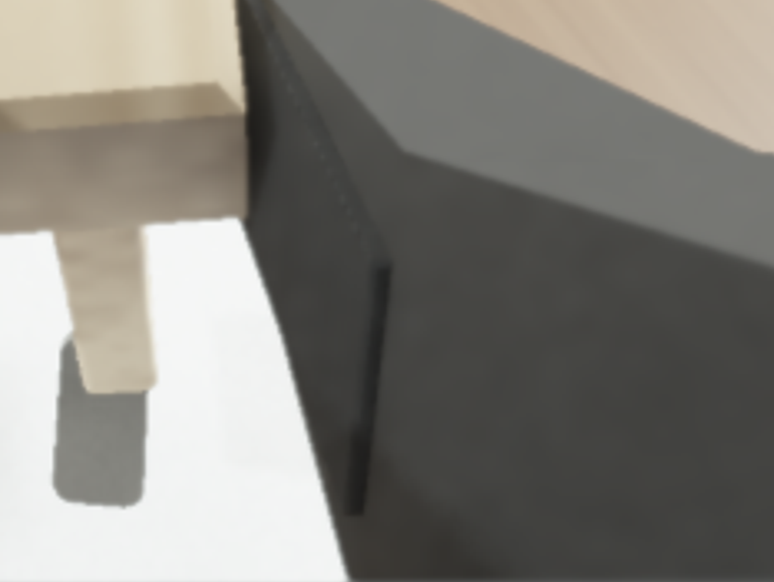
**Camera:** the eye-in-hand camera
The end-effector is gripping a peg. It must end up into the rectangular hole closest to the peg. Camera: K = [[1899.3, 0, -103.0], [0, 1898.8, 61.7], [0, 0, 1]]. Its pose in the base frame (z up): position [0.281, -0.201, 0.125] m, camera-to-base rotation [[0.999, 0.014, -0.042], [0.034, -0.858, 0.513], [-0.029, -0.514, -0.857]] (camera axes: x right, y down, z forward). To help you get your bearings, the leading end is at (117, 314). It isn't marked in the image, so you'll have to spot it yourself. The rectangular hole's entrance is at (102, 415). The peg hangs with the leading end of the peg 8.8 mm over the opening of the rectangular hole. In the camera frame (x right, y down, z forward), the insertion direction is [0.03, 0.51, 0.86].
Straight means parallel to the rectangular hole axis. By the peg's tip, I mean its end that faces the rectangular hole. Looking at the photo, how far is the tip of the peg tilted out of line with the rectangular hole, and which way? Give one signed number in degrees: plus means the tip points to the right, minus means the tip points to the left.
8°
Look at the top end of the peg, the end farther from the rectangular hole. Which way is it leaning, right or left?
Left
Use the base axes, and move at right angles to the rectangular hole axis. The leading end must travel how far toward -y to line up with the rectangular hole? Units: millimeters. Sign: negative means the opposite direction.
+2.9
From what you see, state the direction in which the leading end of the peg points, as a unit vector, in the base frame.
[0.13, 0.00, -0.99]
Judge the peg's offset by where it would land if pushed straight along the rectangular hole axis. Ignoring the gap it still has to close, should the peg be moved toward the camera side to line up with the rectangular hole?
Yes
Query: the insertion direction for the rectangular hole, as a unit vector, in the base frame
[0.00, 0.00, -1.00]
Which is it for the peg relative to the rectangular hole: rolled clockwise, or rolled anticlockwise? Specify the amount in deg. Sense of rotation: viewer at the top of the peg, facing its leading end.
6° anticlockwise
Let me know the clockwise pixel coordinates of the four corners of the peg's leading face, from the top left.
(86, 247), (139, 244), (149, 384), (94, 387)
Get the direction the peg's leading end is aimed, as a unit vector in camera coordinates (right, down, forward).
[0.16, 0.51, 0.84]
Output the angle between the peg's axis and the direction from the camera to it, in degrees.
24
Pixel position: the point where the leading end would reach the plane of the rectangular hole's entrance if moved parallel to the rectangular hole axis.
(107, 371)
